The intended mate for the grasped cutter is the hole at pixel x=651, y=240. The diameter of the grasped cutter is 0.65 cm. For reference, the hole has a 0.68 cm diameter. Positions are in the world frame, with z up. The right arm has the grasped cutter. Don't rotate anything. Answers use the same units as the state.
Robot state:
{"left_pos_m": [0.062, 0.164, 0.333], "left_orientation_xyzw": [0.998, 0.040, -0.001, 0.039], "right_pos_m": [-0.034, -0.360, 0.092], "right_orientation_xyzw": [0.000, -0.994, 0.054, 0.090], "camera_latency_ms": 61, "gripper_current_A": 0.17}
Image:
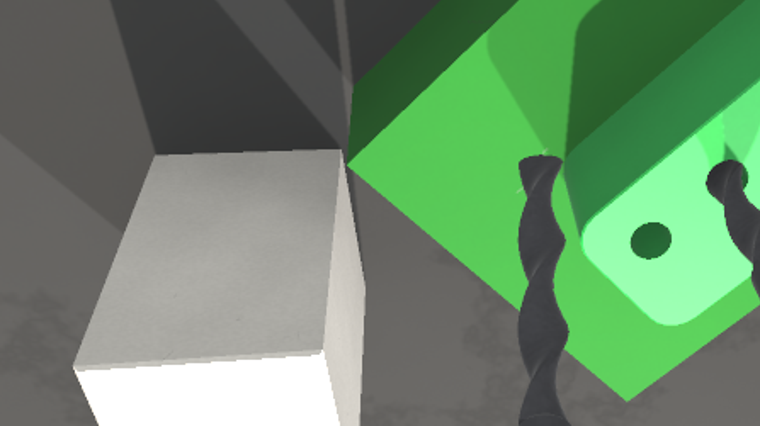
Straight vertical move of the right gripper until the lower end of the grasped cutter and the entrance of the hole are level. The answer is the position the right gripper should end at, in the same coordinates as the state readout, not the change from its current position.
[-0.034, -0.360, 0.090]
